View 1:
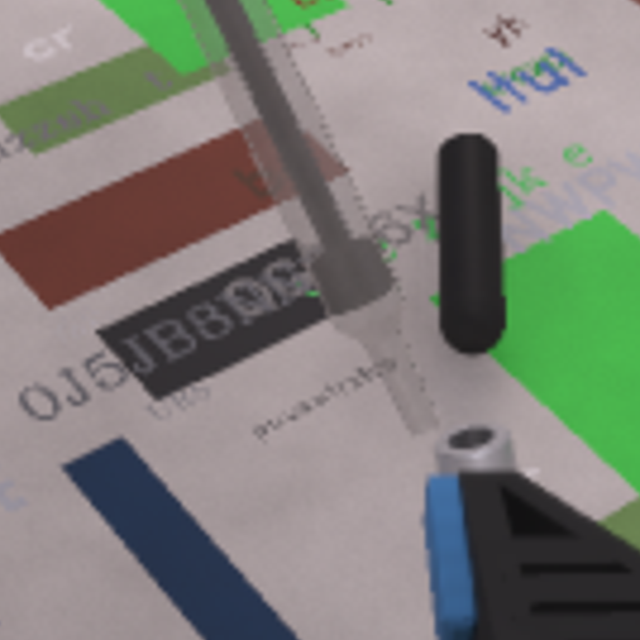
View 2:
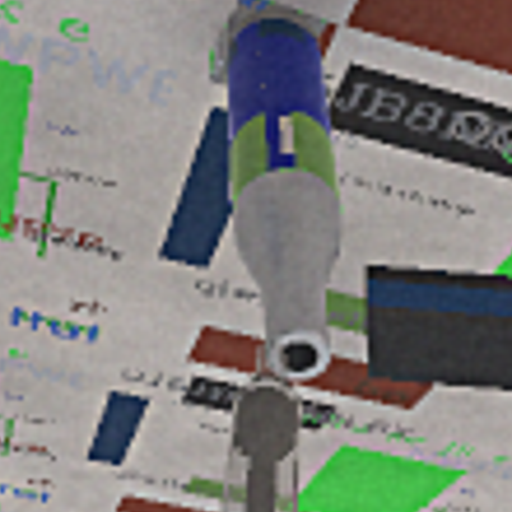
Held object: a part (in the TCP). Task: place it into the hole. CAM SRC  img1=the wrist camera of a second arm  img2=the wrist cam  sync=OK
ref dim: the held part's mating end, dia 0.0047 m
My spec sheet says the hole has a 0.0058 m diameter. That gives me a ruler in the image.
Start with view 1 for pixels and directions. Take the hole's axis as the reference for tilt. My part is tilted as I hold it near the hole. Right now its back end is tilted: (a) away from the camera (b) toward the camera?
a
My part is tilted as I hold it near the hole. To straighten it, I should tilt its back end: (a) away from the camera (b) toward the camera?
b
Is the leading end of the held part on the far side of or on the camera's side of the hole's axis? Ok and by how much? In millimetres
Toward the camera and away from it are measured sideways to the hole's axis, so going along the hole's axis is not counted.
1 mm to the camera's side
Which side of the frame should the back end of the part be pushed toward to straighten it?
Right
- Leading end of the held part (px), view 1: (424, 427)
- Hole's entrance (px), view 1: (471, 438)
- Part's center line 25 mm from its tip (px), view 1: (336, 240)
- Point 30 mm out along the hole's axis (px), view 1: (420, 202)
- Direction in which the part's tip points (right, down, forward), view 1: [0.43, 0.88, 0.22]
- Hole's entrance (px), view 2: (298, 356)
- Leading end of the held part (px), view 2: (271, 351)
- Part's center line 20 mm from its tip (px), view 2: (266, 422)
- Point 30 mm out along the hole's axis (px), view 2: (310, 504)
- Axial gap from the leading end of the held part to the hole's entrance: 3 mm
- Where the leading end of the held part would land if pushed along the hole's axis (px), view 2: (271, 339)
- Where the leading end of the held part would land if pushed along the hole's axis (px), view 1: (429, 449)
